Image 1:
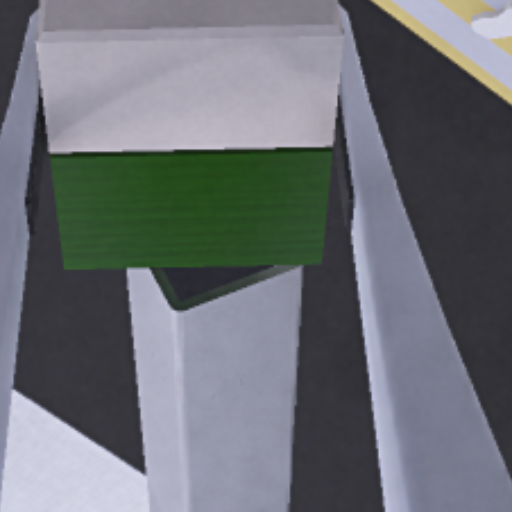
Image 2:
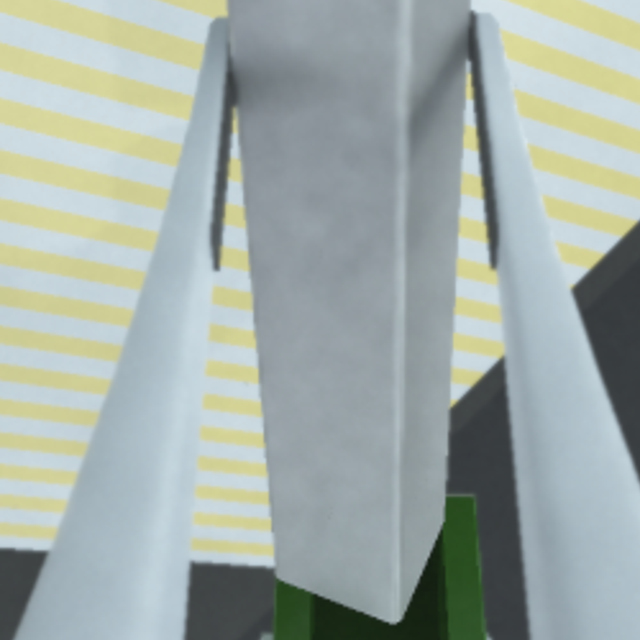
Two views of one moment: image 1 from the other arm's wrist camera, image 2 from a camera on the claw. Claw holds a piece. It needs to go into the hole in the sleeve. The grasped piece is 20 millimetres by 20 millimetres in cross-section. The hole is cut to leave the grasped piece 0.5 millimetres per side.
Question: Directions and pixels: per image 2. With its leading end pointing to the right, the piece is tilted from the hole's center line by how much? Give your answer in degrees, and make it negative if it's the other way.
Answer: 1

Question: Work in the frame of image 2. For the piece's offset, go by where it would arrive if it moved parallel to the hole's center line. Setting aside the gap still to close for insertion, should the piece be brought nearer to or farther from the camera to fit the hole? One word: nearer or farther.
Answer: farther

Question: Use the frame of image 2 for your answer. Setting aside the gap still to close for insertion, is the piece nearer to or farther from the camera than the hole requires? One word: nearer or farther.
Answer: nearer

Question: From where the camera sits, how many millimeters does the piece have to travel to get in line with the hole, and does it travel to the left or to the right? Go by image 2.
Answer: 3 mm, to the right

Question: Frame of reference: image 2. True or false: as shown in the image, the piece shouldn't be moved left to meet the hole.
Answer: True

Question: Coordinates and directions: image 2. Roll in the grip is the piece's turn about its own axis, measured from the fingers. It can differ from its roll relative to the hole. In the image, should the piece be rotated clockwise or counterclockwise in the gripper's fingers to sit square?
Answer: counterclockwise

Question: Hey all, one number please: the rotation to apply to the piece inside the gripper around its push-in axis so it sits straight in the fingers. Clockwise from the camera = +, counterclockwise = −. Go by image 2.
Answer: -23°

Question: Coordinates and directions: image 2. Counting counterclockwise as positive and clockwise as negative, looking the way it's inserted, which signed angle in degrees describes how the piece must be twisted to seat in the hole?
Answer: 23°

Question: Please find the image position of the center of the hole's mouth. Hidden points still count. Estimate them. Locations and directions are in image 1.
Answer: (189, 173)

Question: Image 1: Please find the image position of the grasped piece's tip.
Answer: (210, 236)

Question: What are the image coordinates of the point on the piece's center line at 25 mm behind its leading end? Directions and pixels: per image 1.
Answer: (212, 340)

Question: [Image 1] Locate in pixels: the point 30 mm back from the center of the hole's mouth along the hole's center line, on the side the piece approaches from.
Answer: (191, 306)

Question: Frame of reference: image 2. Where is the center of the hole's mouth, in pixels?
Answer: (378, 582)

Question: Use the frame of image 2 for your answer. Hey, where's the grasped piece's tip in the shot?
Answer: (360, 545)

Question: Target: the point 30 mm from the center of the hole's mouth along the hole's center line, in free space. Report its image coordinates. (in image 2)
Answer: (381, 468)

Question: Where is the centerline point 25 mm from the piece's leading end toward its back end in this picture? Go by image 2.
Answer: (359, 444)

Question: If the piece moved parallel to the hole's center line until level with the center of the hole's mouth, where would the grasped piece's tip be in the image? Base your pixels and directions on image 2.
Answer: (360, 588)

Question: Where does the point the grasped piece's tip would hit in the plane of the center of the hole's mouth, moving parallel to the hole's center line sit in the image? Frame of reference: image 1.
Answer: (210, 178)
